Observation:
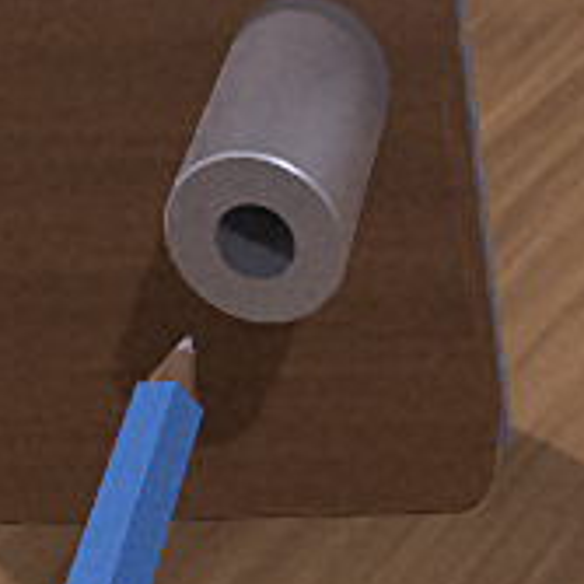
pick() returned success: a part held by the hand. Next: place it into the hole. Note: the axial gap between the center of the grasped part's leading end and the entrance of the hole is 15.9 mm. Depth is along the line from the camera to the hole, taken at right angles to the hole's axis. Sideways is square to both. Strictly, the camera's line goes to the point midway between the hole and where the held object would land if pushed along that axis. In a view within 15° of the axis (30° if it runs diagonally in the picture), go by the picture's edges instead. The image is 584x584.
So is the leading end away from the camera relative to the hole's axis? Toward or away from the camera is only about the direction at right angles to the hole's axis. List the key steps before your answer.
Leading end at (188, 340), hole at (255, 242)
Gap along the axis ≈ 15.9 mm
Pushed straight in, it lands at (216, 263)
Its miss has a component of 34.9 px away from the camera
Scale that way ≈ 8.47 px/mm
Offset = 34.9 / 8.47 = 4.1 mm
Final answer: yes
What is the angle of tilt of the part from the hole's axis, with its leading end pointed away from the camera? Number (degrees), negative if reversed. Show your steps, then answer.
Leading end at (188, 340)
30 mm back along its center line: (133, 507)
If it were straight, that would be at (126, 511)
The difference has a component of 6.4 px toward the camera
At about 8.92 px/mm, that's 6.4 / 8.92 = 0.7 mm
Its tail end leans asin(0.7 / 30) = 1° that way, so its leading end points away from the camera
Final answer: 1
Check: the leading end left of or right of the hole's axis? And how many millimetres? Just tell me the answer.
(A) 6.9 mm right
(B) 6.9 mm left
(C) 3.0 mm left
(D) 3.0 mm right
C
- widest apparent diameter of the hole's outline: 85 px
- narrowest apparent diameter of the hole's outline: 71 px
